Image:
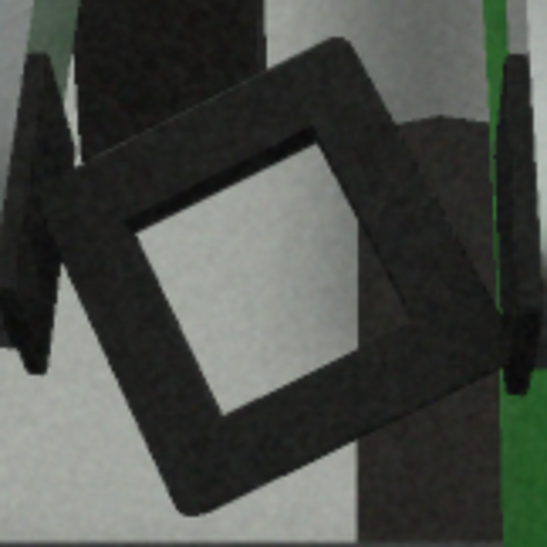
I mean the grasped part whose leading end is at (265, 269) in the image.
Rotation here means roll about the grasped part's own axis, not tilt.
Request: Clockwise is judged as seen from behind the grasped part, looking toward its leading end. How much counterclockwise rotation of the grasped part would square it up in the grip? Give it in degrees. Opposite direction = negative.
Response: 28
